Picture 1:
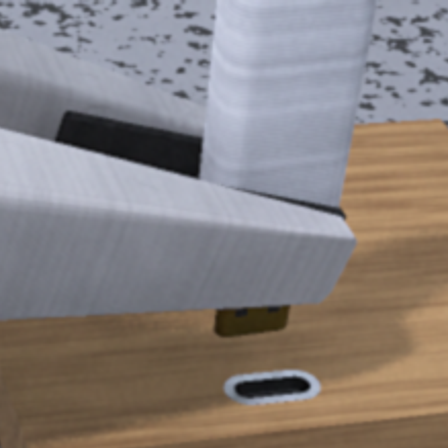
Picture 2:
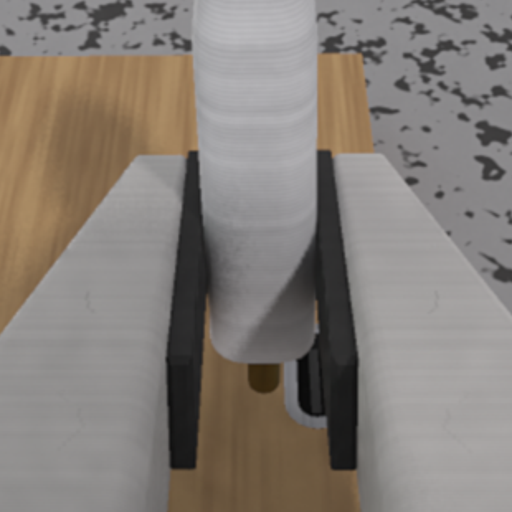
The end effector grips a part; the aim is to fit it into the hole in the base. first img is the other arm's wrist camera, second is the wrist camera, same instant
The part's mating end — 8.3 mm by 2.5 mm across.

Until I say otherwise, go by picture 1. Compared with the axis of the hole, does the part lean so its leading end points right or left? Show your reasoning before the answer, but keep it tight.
Leading end at [250, 328]
30 mm back along its center line: [288, 61]
If it were straight, that would be at [304, 62]
The difference has a component of 16.2 px left
At about 10.83 px/mm, that's 16.2 / 10.83 = 1.5 mm
Its rear end leans asin(1.5 / 30) = 3° that way, so its leading end points right
=> right
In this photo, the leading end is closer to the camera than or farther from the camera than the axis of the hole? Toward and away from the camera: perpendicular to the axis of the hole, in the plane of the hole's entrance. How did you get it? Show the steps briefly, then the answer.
Picture 1: leading end at [250, 328], hole at [272, 387]
Picture 2: leading end at [263, 352], hole at [315, 373]
Let g be the gap along the axis, d the offset away from picture 1's camera, and s the offset to the right in picture 1
s ≈ -3.7 mm
In picture 1 it looks 5.7 mm out along the axis: 0.8 g + 0.6 d + 0.01 s = 5.7
In picture 2 it looks -4.2 mm across the axis (right is positive): -0.92 d + 0.4 s = -4.2
Solving: g = 5.0 mm, d = 3.0 mm
=> farther
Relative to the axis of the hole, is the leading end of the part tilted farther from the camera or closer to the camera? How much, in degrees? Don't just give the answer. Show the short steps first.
If it were straight, the part would be seen about 55° from end-on
It's seen about 55° from end-on
Its rear end leans 55 - 55 = 0°
=> 0°
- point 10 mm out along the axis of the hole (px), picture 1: [289, 311]
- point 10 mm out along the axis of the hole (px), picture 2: [316, 288]
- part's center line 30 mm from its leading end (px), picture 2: [255, 64]
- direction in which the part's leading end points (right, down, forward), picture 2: [0.05, 0.82, 0.58]
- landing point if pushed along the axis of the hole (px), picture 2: [264, 393]
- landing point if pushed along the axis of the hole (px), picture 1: [242, 365]
